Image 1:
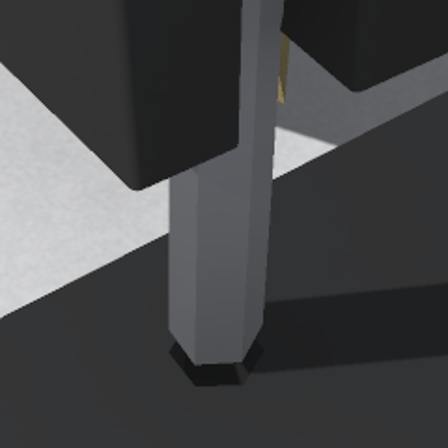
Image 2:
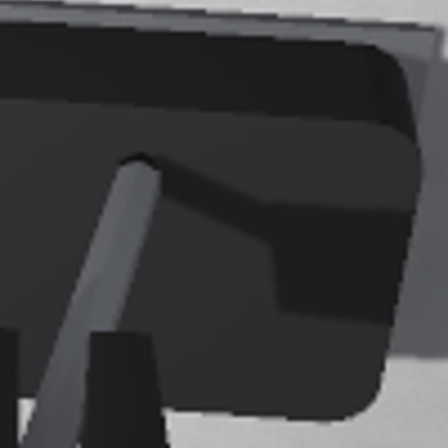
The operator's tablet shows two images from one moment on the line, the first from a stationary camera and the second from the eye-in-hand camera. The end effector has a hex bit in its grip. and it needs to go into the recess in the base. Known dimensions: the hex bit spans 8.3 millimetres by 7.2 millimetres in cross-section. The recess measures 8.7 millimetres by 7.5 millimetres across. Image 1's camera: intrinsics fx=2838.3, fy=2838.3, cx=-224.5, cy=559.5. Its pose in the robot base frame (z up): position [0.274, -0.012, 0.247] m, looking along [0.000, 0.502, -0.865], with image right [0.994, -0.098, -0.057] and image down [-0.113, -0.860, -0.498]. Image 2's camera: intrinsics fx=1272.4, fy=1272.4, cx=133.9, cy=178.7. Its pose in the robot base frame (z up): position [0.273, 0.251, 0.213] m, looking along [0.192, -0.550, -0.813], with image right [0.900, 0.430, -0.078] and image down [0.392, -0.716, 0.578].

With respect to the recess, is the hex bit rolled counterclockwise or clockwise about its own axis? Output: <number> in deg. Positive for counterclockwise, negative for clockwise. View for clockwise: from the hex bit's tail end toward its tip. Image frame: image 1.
0
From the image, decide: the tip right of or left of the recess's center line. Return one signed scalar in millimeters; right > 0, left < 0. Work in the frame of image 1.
-0.3
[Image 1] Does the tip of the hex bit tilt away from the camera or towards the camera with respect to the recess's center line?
Away
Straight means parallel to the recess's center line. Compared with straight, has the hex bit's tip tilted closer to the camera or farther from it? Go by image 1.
Farther from the camera.
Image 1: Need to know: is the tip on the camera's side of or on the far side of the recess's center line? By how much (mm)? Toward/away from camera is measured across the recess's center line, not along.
Far side, 0.5 mm
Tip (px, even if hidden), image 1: (215, 329)
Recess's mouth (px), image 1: (216, 351)
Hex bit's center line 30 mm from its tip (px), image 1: (220, 167)
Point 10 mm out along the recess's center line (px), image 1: (225, 287)
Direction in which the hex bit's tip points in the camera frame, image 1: [0.13, 0.36, 0.92]
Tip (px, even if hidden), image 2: (140, 177)
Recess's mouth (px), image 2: (140, 171)
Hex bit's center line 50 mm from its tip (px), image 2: (66, 397)
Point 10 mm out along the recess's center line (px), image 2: (136, 205)
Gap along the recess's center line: 2.7 mm
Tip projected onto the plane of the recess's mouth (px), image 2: (141, 168)
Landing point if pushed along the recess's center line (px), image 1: (213, 346)
